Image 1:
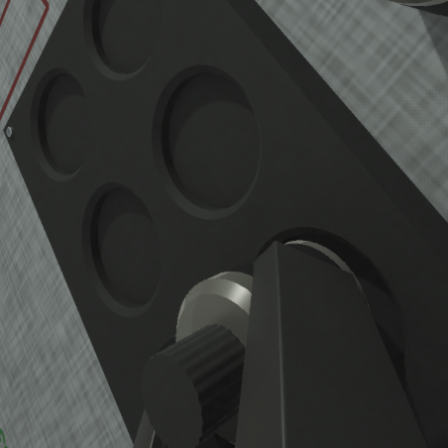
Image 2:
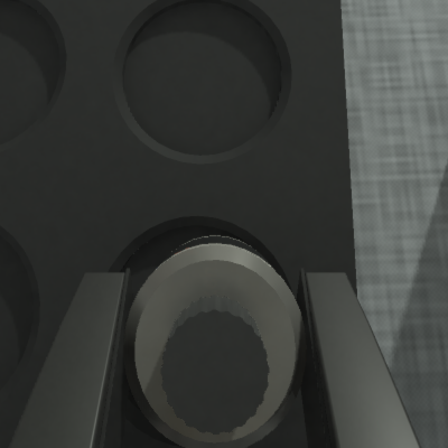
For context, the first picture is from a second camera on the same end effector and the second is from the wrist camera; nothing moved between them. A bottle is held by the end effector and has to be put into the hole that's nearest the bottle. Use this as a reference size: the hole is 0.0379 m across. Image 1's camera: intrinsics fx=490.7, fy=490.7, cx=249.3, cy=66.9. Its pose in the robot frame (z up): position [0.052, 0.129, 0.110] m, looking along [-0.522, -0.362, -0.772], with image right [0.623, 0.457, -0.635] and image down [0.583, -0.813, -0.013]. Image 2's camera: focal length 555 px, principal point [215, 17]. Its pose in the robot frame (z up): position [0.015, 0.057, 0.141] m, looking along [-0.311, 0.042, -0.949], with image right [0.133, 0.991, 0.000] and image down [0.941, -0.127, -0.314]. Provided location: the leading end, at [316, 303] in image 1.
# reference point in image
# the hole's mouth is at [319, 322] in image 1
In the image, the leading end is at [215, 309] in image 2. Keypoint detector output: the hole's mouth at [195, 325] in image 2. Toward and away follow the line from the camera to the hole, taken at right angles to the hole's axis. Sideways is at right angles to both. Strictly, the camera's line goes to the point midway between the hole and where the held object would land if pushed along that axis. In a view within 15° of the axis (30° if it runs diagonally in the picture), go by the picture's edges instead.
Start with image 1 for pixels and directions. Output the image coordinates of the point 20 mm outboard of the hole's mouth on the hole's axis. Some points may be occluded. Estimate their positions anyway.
[264, 363]
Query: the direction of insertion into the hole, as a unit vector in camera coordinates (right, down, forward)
[0.63, 0.01, 0.77]
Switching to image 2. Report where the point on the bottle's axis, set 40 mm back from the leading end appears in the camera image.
[215, 365]
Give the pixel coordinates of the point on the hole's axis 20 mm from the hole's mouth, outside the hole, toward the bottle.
[191, 350]
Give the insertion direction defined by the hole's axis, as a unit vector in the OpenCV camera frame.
[0.00, 0.31, 0.95]
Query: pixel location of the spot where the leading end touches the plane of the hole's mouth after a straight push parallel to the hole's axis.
[215, 307]
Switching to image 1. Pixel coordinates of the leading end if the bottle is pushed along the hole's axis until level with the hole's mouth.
[321, 300]
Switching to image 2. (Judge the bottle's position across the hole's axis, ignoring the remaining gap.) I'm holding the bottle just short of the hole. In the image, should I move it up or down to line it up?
down
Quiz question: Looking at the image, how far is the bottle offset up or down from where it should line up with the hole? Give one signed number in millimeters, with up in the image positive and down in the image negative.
+3.1 mm
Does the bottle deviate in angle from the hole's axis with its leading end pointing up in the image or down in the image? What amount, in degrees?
0.0 deg
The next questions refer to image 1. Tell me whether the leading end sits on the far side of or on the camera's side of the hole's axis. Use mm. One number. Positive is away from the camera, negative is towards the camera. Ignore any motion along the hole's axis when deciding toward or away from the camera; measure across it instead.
-3.8
